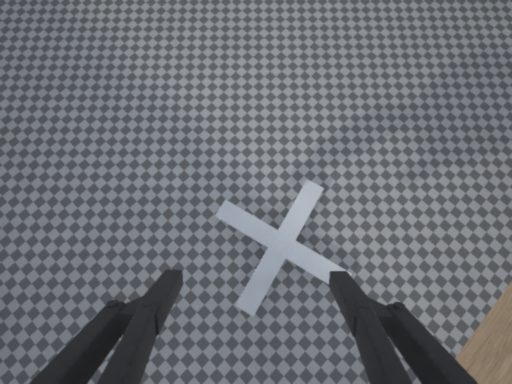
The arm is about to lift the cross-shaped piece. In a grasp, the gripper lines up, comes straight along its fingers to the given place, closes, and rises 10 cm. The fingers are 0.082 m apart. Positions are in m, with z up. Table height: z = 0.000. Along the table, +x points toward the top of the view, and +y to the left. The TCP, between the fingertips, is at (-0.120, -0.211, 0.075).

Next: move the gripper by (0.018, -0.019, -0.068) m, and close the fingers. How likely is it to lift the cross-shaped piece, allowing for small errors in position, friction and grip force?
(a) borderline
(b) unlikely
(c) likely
c

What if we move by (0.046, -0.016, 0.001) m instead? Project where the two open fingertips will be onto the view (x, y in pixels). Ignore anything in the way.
(213, 197) and (351, 198)

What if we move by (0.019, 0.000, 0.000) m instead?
(184, 244) and (327, 245)

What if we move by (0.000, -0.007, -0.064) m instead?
(212, 272) and (316, 273)

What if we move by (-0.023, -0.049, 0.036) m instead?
(275, 342) and (474, 344)

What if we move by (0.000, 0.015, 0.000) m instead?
(156, 277) and (302, 279)

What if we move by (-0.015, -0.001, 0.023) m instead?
(170, 315) and (345, 317)

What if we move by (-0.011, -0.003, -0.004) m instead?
(188, 298) and (333, 299)

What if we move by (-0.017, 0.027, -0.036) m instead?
(154, 300) and (276, 302)
